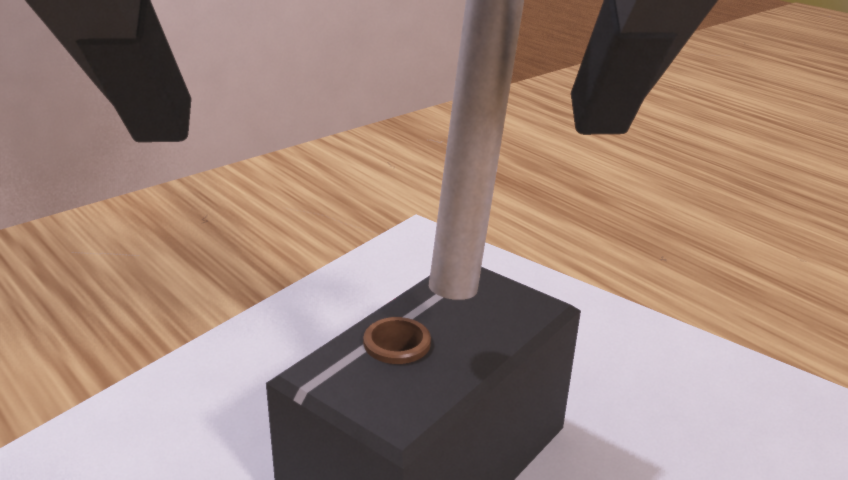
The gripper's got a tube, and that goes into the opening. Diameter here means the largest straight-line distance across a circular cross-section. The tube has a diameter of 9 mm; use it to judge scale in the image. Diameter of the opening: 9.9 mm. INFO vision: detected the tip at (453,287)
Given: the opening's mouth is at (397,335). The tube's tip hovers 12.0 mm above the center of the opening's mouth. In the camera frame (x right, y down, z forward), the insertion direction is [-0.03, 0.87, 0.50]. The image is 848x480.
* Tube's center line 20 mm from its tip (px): (467,186)
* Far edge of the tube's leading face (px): (452,275)
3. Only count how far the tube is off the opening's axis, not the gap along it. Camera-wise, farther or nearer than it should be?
Nearer
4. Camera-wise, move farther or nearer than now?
Farther
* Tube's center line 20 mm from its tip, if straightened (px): (458,189)
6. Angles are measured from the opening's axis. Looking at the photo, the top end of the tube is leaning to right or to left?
right
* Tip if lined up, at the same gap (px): (397,282)
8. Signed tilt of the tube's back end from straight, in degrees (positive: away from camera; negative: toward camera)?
+5°
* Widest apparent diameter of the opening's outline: 52 px
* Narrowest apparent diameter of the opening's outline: 31 px
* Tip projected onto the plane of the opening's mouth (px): (450,340)
